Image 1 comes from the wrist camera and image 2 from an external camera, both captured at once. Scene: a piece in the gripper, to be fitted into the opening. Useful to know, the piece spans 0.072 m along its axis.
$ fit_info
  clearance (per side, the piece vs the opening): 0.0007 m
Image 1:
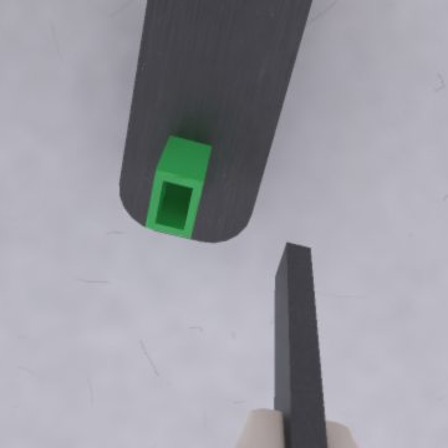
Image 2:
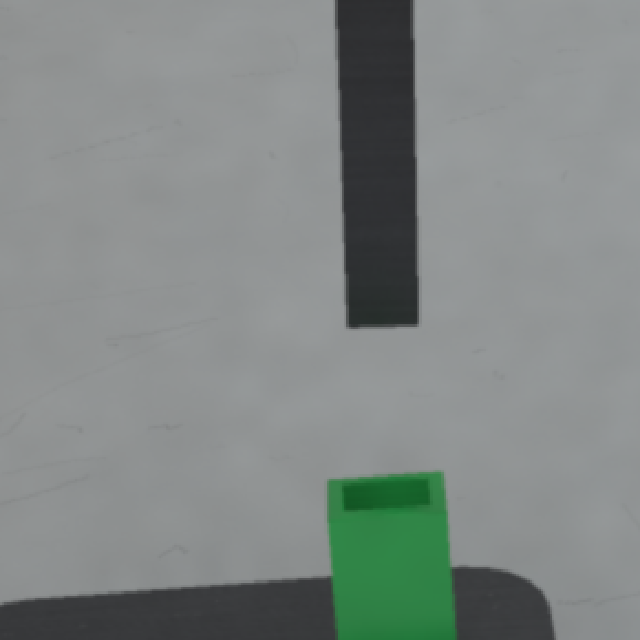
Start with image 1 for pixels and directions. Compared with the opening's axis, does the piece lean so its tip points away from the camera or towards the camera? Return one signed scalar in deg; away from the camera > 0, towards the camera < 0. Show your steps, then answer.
If it were straight, the piece would be seen about 30° from end-on
It's seen about 33° from end-on
Its back end leans 33 - 30 = 3° away from the camera, so its tip points towards the camera
Answer: -3

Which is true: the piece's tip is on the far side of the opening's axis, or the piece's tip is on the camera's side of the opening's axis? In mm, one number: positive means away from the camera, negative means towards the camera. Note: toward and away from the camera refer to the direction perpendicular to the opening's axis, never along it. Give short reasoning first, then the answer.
Image 1: tip at (292, 261), opening at (173, 206)
Image 2: tip at (382, 320), opening at (386, 494)
Let g be the gap along the axis, d the offset away from image 1's camera, and s the offset to the right in image 1
s ≈ 29.9 mm
In image 1 it looks 4.0 mm out along the axis: 0.44 g + 0.87 d - 0.19 s = 4.0
In image 2 it looks 25.1 mm out along the axis: 0.87 g + 0.06 d + 0.49 s = 25.1
Solving: g = 11.6 mm, d = 5.2 mm
Answer: 5.2
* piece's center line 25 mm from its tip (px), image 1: (294, 327)
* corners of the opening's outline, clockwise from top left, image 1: (163, 180), (193, 188), (183, 230), (154, 223)
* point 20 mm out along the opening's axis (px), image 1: (161, 245)
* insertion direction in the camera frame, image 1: [-0.02, -0.54, 0.84]
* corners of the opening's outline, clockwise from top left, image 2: (341, 484), (428, 478), (431, 504), (342, 511)
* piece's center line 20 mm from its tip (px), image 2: (379, 190)
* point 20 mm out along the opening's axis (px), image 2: (375, 361)
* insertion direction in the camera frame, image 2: [0.03, 0.87, 0.49]
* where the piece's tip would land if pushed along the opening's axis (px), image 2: (388, 391)
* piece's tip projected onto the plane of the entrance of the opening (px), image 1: (291, 238)

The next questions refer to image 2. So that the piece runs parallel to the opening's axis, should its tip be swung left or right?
right
